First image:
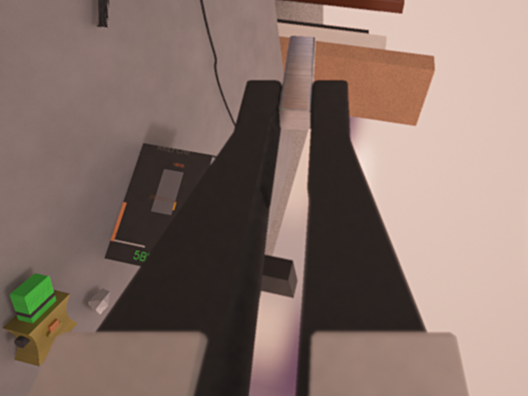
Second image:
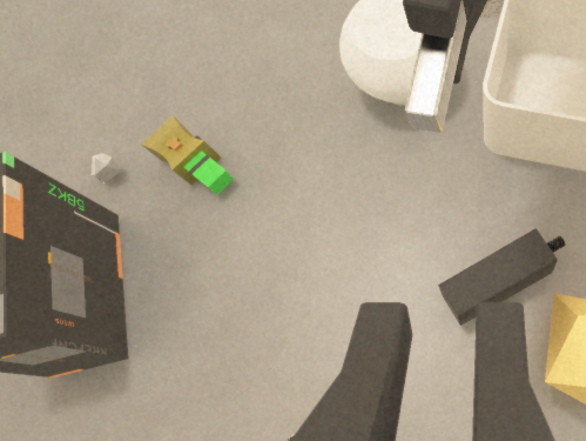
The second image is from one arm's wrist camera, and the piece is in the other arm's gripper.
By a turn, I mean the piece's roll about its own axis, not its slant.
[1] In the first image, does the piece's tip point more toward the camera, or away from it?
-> Away

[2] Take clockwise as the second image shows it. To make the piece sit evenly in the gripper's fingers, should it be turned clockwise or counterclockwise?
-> Clockwise

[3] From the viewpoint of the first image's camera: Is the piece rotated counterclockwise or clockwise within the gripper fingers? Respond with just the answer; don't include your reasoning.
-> Clockwise
